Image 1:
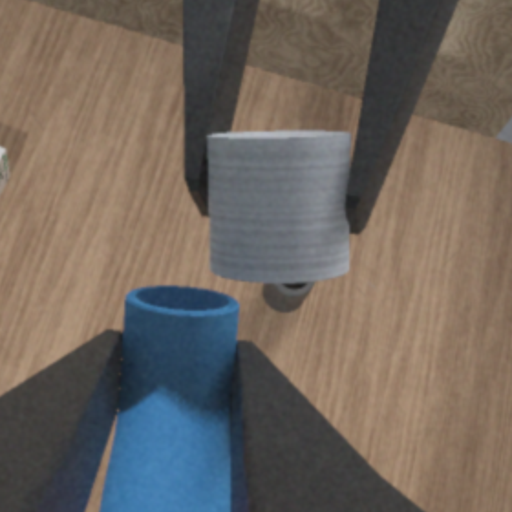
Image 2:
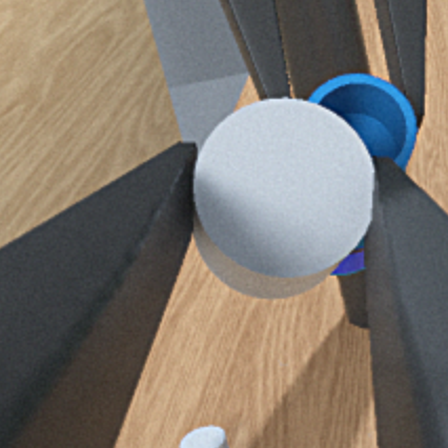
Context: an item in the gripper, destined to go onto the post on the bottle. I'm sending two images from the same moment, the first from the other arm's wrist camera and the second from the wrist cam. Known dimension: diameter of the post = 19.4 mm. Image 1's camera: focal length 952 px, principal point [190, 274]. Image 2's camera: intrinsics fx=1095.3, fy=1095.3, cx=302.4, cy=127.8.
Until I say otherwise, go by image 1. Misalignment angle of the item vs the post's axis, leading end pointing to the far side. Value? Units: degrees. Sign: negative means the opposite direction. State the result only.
-1

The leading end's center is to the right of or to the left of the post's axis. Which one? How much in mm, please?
Right, 16 mm

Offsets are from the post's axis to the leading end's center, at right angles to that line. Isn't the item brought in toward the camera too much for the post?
No

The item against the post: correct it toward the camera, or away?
toward the camera

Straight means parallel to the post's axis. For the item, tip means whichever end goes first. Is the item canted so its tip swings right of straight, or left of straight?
Right

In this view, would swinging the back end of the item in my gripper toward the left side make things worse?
Yes
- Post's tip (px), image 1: [182, 298]
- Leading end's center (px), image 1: [279, 269]
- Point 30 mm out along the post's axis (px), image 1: [195, 118]
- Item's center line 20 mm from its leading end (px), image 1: [278, 158]
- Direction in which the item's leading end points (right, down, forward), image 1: [0.02, 0.98, 0.19]
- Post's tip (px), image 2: [358, 128]
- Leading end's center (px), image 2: [271, 219]
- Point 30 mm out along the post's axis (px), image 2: [371, 68]
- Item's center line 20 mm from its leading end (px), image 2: [282, 192]
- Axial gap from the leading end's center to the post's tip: 3 mm
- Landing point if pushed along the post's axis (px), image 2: [271, 224]
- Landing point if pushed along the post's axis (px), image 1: [277, 288]

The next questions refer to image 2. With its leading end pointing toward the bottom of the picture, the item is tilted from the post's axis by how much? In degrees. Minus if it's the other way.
0
